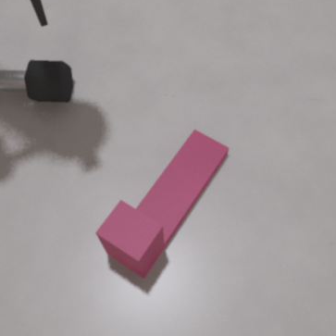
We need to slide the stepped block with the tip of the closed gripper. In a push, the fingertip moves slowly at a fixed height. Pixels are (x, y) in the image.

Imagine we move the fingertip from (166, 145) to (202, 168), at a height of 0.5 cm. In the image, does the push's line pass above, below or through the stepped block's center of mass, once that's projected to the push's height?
Above it

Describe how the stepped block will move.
It slides, and turns clockwise by about 20° (seen from above).
